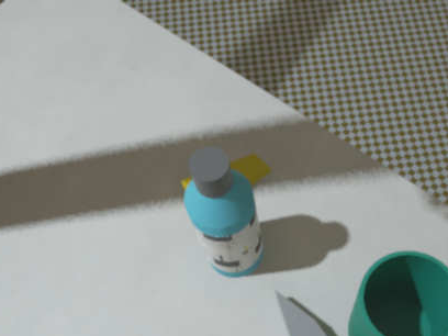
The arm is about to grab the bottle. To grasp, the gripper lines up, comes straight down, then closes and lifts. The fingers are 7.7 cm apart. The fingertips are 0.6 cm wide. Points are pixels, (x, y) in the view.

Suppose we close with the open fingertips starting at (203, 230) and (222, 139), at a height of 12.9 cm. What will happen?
It's held firmly, and lifts cleanly.
